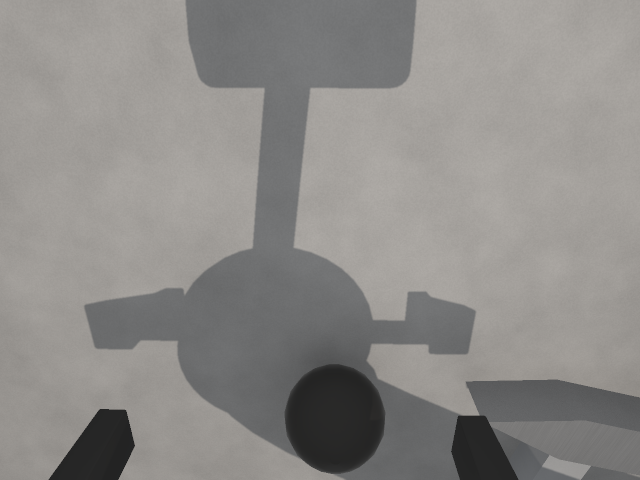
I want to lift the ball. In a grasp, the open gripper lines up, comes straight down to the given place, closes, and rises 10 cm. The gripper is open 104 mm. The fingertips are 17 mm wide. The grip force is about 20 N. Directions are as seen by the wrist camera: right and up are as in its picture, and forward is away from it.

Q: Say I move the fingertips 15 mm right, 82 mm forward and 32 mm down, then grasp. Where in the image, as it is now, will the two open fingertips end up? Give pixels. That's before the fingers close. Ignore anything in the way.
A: (231, 420) and (433, 423)

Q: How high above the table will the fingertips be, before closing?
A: 26 mm

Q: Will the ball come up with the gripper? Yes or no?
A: Yes

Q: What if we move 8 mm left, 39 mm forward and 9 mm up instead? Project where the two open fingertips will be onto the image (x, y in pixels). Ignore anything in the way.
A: (153, 364) and (405, 368)

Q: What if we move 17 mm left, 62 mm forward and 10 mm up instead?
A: (153, 347) and (375, 351)

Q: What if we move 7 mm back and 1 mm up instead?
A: (120, 436) and (461, 442)

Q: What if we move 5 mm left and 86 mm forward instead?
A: (195, 355) and (393, 358)

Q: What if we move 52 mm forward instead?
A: (183, 376) and (416, 380)

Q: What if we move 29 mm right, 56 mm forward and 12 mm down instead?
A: (250, 400) and (479, 404)
